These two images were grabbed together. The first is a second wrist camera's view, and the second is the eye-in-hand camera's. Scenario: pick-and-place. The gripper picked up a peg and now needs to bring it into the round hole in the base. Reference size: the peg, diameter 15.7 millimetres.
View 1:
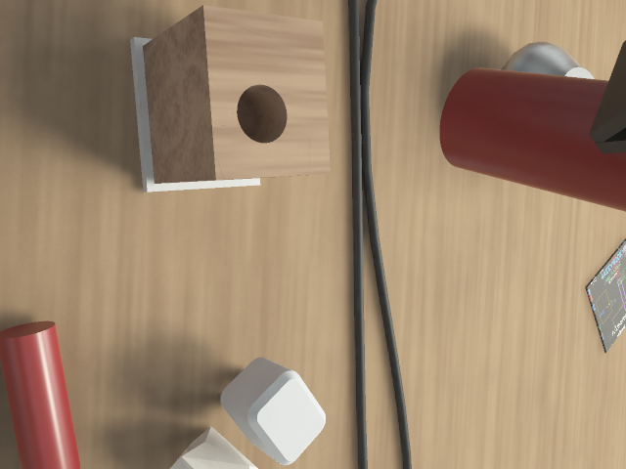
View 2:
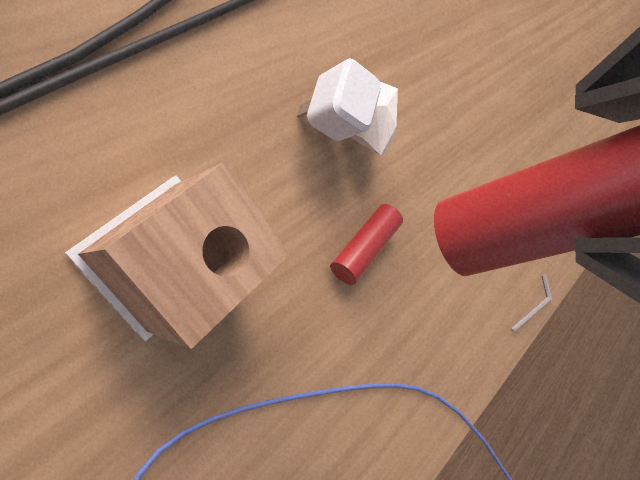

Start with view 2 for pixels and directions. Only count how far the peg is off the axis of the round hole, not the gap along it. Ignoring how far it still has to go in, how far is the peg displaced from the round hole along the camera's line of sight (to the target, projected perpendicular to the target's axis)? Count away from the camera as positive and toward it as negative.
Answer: +13.1 mm

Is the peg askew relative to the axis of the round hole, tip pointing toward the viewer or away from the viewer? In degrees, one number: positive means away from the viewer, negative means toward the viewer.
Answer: -10.0

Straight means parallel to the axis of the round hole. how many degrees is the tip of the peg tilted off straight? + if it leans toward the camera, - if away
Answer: +10.0°

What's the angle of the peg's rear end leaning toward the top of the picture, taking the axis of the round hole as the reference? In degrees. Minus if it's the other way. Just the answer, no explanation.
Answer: 12.1

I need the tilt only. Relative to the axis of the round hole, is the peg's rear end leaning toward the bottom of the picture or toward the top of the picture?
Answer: up
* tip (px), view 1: (471, 119)
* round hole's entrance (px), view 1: (262, 114)
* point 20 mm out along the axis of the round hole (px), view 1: (303, 104)
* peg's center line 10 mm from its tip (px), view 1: (529, 129)
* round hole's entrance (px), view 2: (226, 251)
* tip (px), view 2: (456, 237)
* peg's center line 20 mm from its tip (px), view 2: (564, 204)
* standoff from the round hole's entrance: 78.1 mm
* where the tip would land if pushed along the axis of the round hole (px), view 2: (263, 250)
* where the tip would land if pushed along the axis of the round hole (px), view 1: (239, 152)

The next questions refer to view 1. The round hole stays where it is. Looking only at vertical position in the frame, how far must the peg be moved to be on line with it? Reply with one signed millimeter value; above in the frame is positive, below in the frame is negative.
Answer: +9.0 mm

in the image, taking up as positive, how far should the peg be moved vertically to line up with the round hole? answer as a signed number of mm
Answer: +9.0 mm
